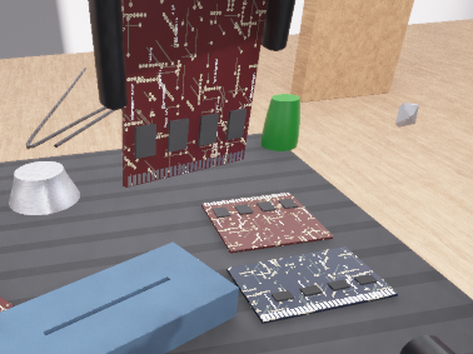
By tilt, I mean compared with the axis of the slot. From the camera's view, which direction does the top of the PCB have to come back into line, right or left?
Left
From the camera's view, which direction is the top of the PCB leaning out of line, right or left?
Right
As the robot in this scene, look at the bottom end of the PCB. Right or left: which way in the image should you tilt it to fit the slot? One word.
right
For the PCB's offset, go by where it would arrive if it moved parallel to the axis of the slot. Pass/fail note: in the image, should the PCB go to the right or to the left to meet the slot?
To the left
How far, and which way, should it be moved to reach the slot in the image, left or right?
33.3 mm left
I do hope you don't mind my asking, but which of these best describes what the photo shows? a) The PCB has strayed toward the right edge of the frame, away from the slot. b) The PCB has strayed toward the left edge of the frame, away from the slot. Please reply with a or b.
a
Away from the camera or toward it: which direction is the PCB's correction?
Toward the camera.
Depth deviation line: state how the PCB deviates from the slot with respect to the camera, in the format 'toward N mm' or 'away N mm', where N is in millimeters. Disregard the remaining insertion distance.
away 23.8 mm
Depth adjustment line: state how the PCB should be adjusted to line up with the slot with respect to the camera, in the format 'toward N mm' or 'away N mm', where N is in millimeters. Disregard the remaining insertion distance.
toward 23.8 mm
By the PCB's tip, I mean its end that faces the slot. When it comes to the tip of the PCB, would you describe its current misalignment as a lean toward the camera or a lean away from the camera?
Toward
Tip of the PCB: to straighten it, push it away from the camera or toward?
Away
